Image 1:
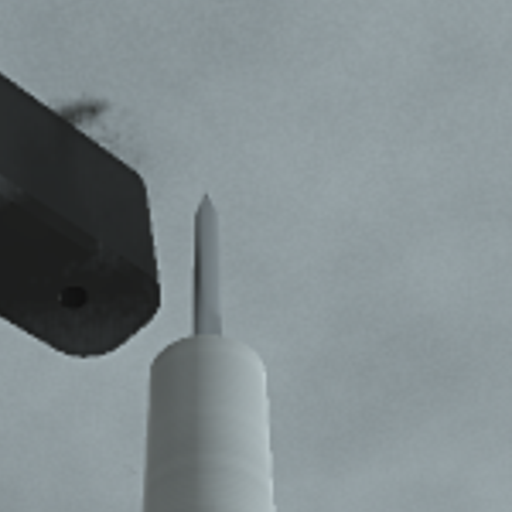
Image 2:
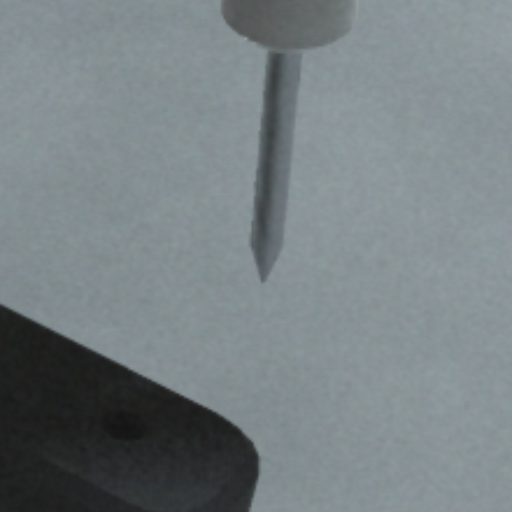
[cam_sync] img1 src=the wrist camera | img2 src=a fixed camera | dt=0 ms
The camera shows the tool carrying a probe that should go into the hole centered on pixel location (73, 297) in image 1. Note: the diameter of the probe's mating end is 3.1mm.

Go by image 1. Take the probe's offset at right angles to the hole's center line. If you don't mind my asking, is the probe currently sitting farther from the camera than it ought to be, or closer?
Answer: closer
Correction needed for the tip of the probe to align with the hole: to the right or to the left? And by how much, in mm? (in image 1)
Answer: Left, 19 mm
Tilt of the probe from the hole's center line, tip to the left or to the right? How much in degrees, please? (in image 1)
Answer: Right, 7°
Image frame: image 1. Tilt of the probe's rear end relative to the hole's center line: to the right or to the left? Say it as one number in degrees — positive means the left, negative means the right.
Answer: 7
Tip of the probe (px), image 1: (206, 195)
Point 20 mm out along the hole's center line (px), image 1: (77, 407)
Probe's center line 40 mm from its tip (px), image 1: (207, 443)
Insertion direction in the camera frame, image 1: [-0.10, -0.60, 0.79]
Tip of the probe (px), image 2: (263, 281)
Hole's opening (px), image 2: (123, 425)
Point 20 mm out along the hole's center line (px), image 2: (162, 250)
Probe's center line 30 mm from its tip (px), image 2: (287, 21)
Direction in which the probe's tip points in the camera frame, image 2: [0.06, 0.79, 0.62]
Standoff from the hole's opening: 2 mm
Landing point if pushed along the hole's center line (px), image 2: (259, 298)
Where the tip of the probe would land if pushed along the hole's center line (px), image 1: (204, 185)
